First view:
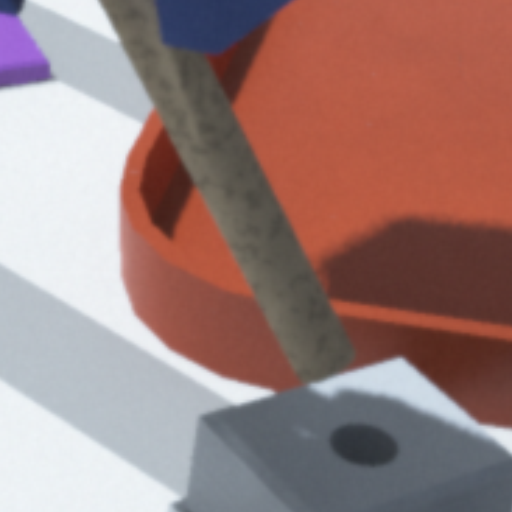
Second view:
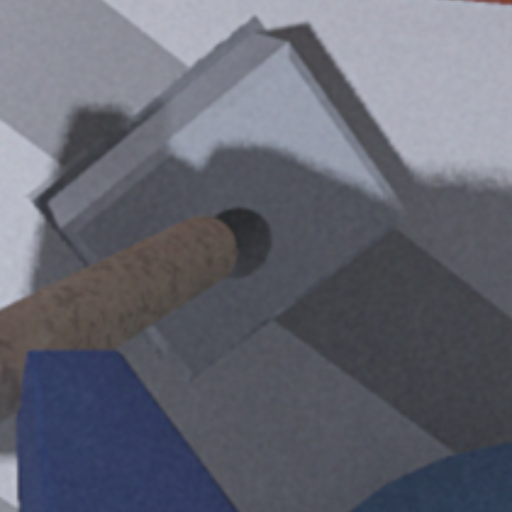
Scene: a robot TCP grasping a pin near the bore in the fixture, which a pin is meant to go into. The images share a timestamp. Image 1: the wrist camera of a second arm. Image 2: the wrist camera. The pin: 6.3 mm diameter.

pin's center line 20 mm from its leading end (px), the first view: [239, 195]
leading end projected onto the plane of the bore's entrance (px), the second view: [183, 229]
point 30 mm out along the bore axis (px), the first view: [418, 184]
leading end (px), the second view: [202, 250]
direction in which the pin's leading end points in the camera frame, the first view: [0.39, 0.81, 0.43]
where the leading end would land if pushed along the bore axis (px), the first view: [314, 427]
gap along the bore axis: 7.8 mm
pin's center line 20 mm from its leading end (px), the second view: [111, 301]
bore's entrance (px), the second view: [235, 243]

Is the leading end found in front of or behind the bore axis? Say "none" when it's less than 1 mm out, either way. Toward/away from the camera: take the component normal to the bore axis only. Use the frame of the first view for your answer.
behind
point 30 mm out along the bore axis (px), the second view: [346, 348]

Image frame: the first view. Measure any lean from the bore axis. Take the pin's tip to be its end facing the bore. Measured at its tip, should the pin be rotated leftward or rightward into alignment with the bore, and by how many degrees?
Leftward, 34°

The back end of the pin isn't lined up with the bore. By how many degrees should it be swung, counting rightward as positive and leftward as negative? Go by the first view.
+34°
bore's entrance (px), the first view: [364, 444]
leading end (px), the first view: [326, 364]

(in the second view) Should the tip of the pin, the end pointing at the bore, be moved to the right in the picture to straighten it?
No
